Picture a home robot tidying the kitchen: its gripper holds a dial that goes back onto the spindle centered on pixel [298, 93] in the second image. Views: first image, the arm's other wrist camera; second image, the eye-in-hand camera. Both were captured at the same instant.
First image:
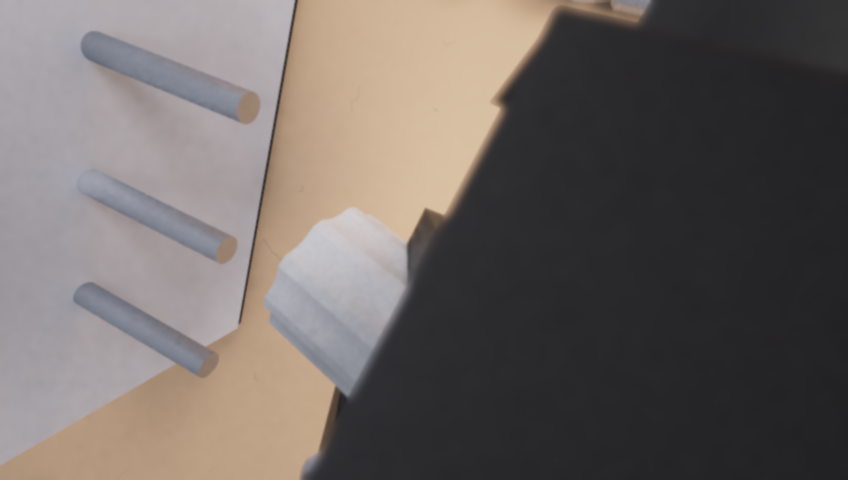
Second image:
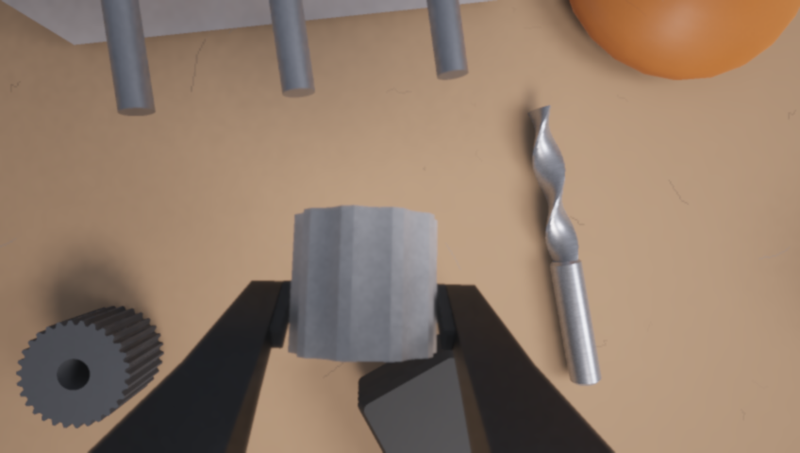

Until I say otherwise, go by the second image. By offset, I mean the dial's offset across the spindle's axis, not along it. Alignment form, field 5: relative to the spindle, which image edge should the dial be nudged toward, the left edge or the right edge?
Left edge

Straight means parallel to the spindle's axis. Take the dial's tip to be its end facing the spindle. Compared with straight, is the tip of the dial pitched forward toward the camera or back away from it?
The tip is pitched back away from the camera.

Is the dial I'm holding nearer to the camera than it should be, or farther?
It's nearer than it should be.

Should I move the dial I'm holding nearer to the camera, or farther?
I should move it farther.

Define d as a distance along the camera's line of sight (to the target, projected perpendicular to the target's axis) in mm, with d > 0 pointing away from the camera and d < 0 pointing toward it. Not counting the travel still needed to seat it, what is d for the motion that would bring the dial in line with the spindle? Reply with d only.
6

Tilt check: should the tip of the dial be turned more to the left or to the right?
left

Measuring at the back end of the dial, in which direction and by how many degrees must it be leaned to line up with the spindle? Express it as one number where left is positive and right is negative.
-10°

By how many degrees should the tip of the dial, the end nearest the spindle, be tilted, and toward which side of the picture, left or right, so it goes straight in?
10° to the left
